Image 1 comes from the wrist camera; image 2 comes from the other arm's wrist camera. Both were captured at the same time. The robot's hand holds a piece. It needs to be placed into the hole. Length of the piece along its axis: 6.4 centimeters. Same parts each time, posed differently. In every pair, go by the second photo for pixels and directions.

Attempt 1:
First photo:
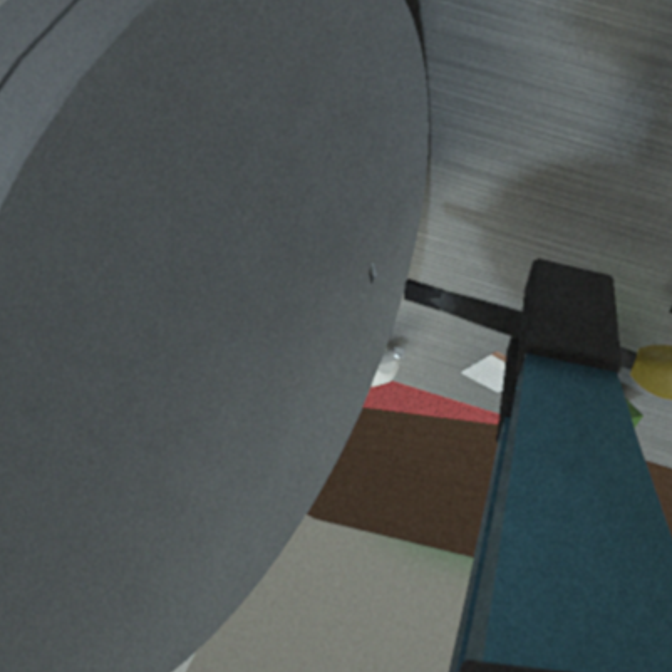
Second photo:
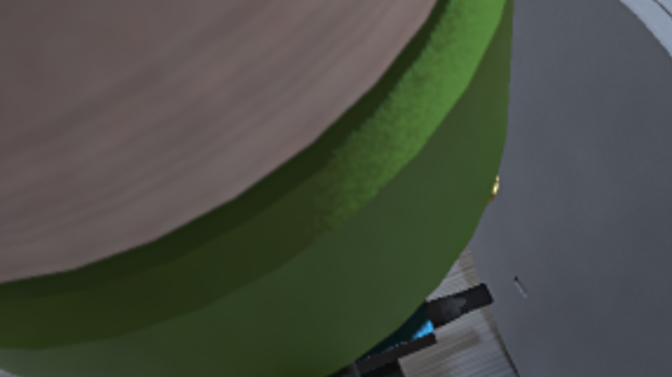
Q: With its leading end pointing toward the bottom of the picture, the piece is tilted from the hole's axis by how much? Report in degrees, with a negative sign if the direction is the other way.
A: -1

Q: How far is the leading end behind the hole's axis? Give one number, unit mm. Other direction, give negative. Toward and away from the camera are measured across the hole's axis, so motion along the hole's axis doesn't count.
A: 0

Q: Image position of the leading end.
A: [488, 293]

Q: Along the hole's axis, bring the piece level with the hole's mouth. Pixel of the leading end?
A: [517, 282]

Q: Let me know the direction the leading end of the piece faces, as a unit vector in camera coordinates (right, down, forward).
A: [0.89, -0.36, 0.26]

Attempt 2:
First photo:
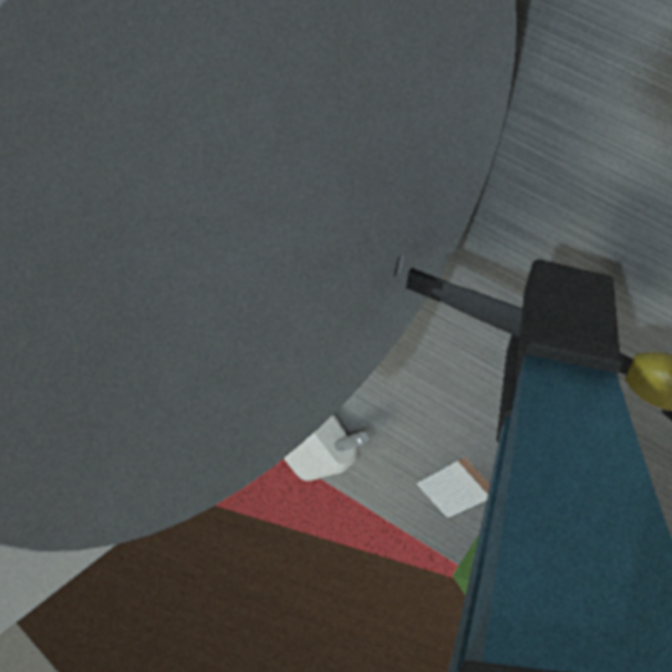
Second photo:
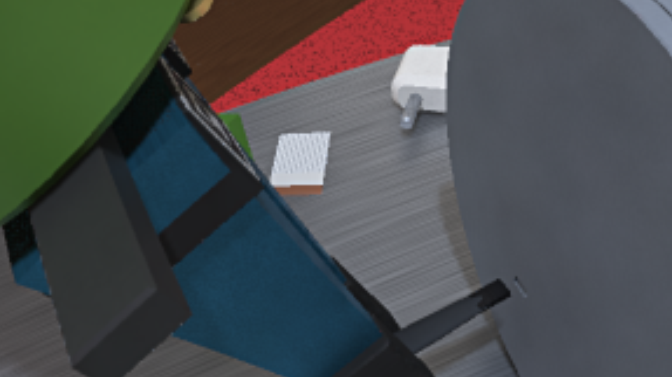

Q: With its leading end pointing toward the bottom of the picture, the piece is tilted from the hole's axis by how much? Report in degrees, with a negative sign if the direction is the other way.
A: -9

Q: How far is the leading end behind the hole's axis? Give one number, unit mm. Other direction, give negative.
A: -1

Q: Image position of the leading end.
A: [505, 287]

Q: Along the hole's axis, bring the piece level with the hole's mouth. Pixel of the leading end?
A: [520, 281]

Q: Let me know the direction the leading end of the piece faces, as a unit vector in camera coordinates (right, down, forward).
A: [0.85, -0.49, 0.17]

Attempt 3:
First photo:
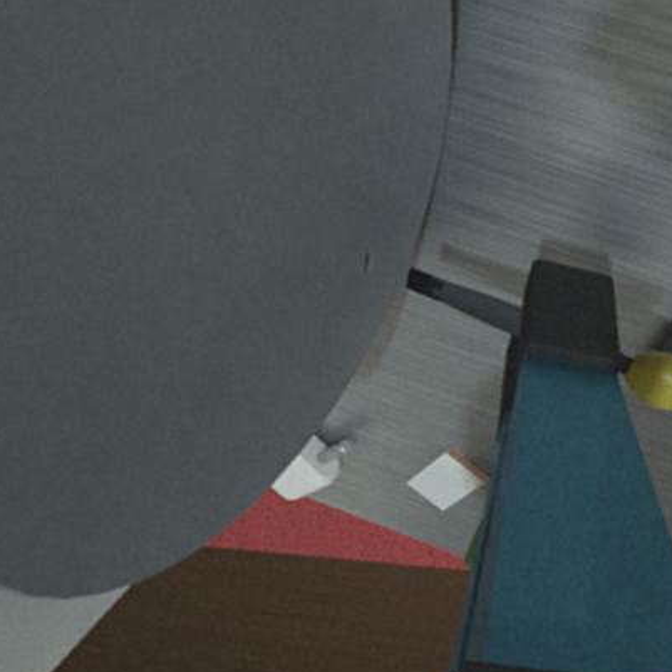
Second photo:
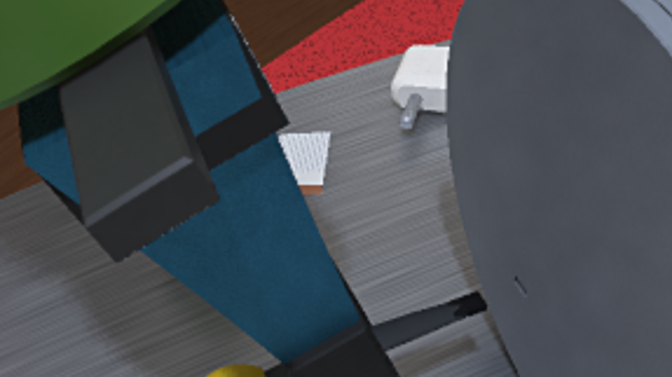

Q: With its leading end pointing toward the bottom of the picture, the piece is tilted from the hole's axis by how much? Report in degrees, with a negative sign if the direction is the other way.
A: 0

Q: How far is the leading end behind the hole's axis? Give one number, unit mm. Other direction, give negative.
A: 0

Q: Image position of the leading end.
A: [482, 300]

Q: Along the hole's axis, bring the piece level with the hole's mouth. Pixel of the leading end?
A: [520, 286]

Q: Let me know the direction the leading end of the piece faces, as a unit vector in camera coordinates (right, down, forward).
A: [0.90, -0.35, 0.27]

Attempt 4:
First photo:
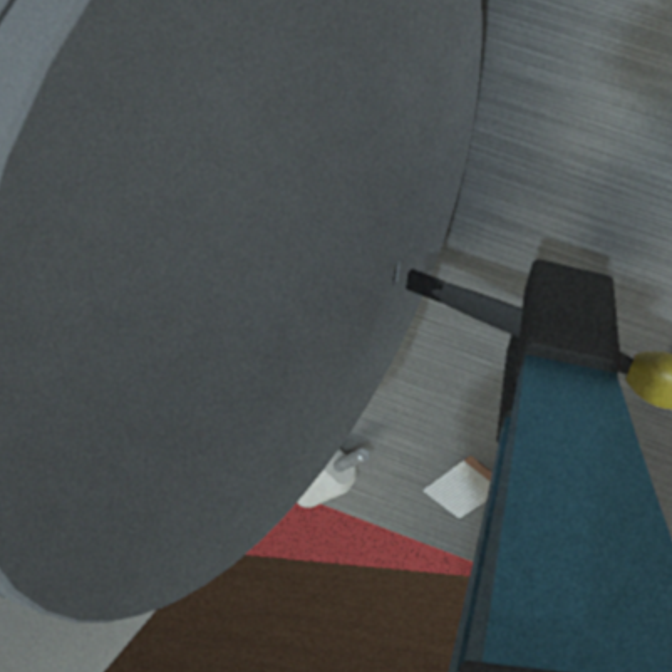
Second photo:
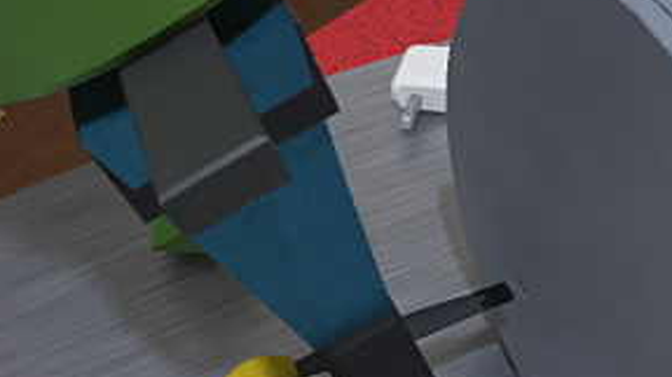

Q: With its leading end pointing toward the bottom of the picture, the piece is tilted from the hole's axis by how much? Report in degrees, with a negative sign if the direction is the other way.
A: 0

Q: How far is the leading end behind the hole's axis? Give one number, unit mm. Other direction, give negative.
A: 0

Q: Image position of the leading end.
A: [509, 290]

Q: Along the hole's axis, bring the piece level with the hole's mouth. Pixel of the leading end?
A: [519, 286]

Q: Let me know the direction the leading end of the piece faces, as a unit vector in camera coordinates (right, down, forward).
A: [0.90, -0.35, 0.26]

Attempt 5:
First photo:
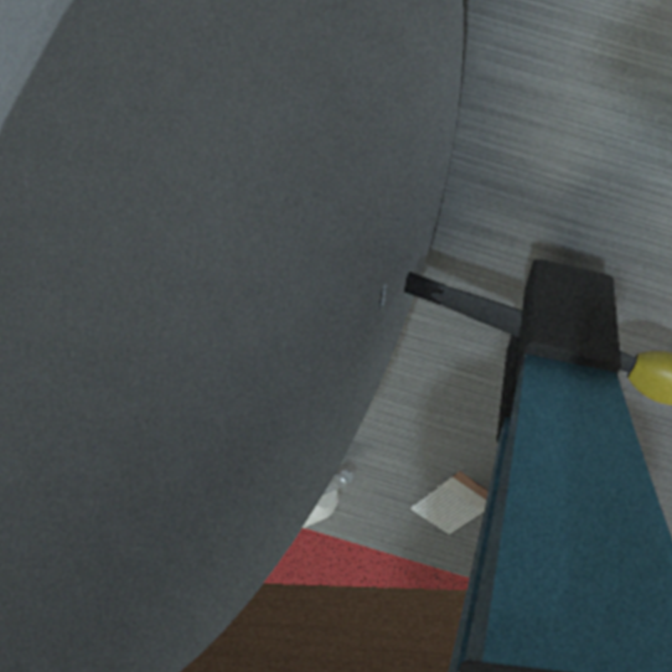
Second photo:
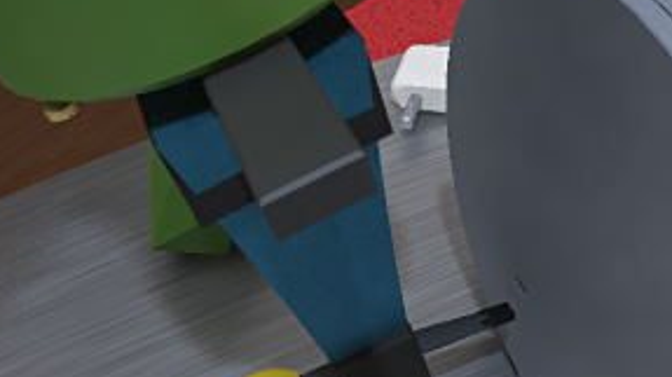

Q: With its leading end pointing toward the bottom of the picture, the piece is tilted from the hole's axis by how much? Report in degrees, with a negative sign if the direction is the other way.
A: 1

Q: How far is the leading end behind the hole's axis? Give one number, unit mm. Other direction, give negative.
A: 5

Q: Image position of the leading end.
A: [511, 310]

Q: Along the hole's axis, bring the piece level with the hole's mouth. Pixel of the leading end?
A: [519, 307]

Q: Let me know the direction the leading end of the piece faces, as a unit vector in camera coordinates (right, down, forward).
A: [0.92, -0.33, 0.20]

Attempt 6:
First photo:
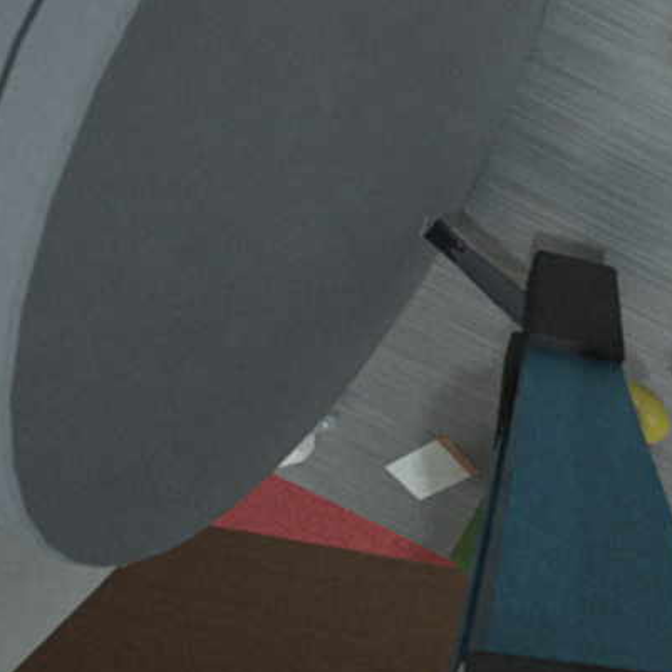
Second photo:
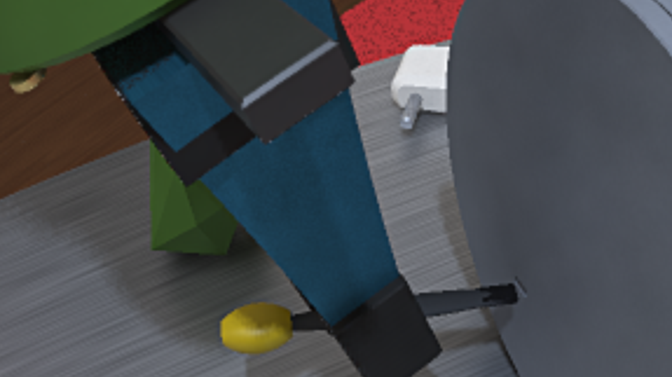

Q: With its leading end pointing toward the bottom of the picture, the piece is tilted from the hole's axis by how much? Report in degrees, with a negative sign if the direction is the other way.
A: 12

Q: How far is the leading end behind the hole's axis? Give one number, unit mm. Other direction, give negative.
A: 1

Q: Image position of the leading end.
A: [515, 293]

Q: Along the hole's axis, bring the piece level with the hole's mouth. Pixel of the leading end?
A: [519, 291]

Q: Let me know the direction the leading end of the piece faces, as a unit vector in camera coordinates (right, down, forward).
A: [0.98, -0.14, 0.11]
